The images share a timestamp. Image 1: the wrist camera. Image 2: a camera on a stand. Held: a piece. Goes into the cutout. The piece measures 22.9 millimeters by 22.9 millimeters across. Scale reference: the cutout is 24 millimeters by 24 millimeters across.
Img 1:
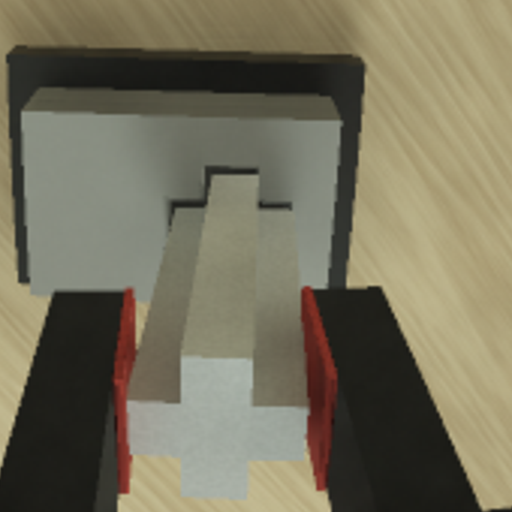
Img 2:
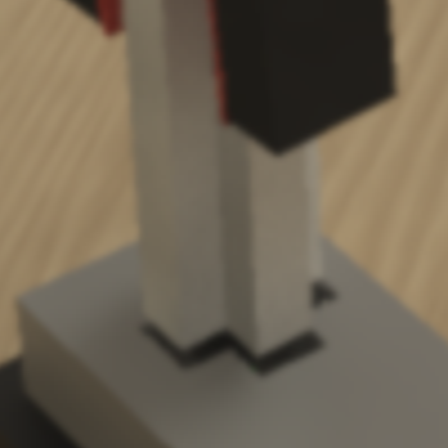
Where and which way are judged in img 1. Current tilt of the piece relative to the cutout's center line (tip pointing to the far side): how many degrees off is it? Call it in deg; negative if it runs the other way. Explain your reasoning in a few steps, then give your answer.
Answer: If it were straight, the piece would be seen about 25° from end-on
It's seen about 24° from end-on
Its back end leans 25 - 24 = 1° to the near side, so its tip points to the far side
Final answer: 1

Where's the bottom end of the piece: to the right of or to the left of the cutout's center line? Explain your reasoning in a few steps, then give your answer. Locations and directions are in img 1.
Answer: Tip at (234, 229), cutout at (227, 225)
Gap along the axis ≈ 2.1 mm
Pushed straight in, it lands at (234, 225)
Its miss has a component of 6.7 px right
Scale that way ≈ 5.06 px/mm
Offset = 6.7 / 5.06 = 1.3 mm
Final answer: Right

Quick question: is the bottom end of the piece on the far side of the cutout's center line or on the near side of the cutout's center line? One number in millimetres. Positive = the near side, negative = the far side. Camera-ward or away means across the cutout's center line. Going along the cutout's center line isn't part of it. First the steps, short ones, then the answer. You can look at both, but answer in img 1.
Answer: Img 1: tip at (234, 229), cutout at (227, 225)
Img 2: tip at (233, 295), cutout at (240, 311)
Let g be the gap along the axis, d the offset away from img 1's camera, and s the offset to the right in img 1
s ≈ 1.3 mm
In img 1 it looks 0.8 mm out along the axis: 0.42 g + 0.91 d - 0.01 s = 0.8
In img 2 it looks 2.3 mm out along the axis: 0.76 g + 0.38 d + 0.53 s = 2.3
Solving: g = 2.2 mm, d = -0.1 mm
Final answer: 0.1

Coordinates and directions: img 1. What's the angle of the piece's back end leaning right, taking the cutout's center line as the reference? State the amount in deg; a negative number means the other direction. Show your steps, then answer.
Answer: Tip at (234, 229)
50 mm back along its center line: (221, 369)
If it were straight, that would be at (237, 377)
The difference has a component of 15.5 px left
At about 7.05 px/mm, that's 15.5 / 7.05 = 2.2 mm
Its back end leans asin(2.2 / 50) = 3° that way, so its tip points right
Final answer: -3
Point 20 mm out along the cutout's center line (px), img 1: (227, 273)
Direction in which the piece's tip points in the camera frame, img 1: [0.09, -0.22, 0.97]
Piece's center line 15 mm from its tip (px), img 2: (229, 211)
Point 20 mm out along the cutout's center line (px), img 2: (234, 194)
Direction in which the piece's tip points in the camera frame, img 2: [0.05, 0.75, 0.66]
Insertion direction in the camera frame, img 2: [0.06, 0.78, 0.62]
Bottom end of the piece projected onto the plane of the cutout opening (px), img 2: (233, 307)
